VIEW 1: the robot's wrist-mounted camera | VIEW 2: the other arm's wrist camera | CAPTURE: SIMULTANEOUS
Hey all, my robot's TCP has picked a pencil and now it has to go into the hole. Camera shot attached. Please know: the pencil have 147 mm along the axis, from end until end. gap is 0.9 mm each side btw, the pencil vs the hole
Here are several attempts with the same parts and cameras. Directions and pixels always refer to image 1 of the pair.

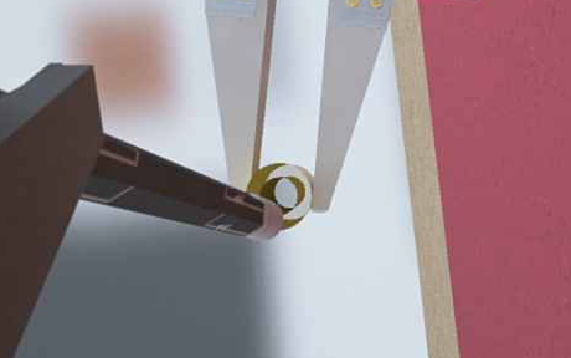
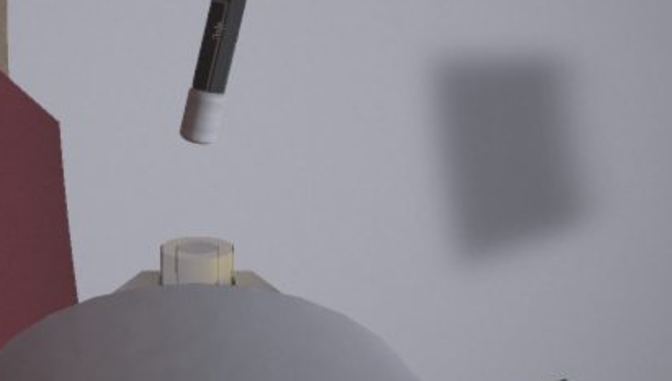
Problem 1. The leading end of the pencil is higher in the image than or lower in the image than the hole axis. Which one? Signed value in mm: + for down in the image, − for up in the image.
5.1

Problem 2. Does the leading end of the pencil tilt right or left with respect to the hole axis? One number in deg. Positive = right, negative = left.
11.8

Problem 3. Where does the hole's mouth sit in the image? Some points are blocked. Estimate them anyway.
(278, 196)

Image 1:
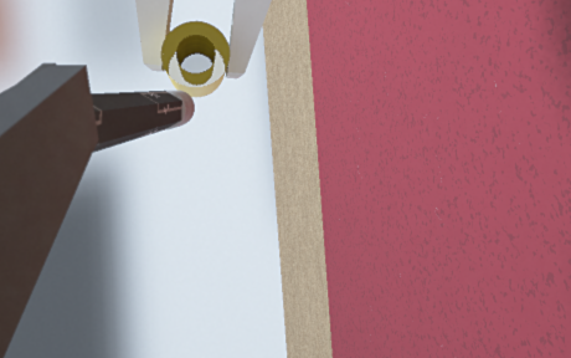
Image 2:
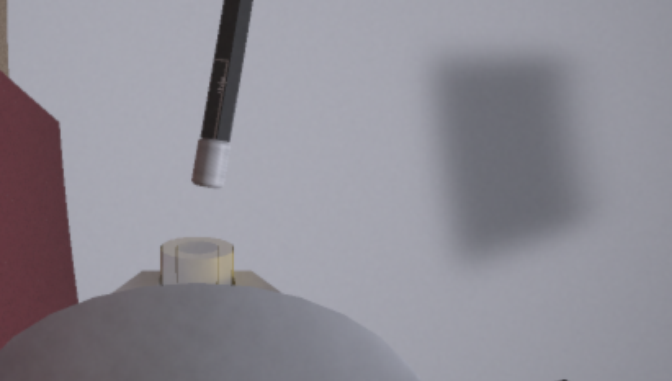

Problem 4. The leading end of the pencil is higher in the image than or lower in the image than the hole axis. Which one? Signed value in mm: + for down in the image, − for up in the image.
17.6

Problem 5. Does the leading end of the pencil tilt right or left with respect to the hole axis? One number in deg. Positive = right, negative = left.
9.9

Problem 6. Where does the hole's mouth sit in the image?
(196, 53)
